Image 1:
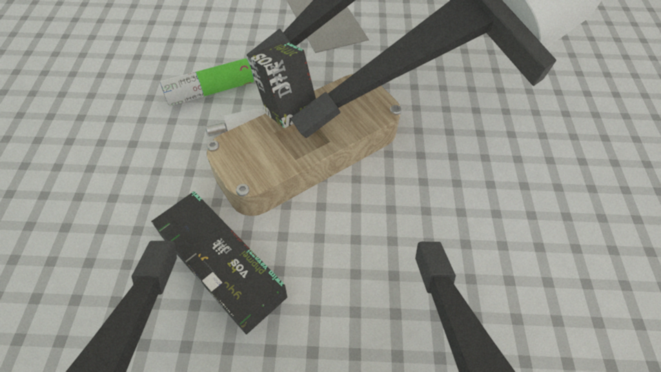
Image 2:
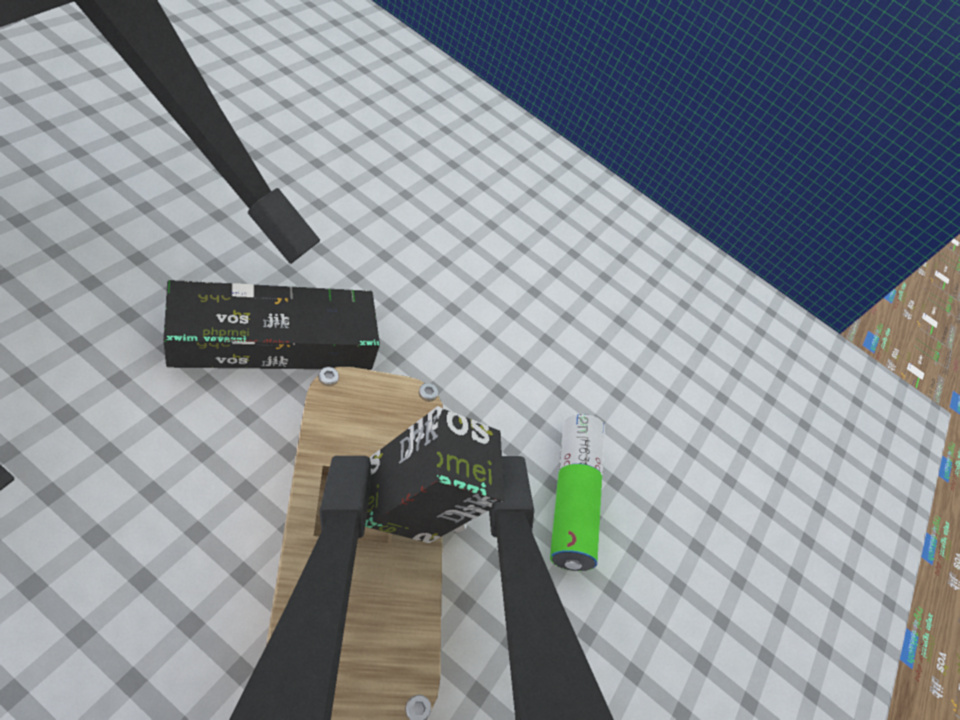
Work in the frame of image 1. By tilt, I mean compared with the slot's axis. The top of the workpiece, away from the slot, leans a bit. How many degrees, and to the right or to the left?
10° to the left
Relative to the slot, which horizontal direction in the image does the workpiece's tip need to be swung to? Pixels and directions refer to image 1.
Left
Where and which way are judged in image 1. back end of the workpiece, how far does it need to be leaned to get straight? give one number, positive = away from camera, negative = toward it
-18°
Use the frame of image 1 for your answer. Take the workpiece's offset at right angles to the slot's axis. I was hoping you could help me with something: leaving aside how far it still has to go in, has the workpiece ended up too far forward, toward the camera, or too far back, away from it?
back
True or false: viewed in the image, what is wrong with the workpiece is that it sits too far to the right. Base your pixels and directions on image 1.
False
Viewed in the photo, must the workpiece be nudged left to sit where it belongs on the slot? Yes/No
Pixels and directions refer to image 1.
No
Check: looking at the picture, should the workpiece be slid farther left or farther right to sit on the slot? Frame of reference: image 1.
Farther right
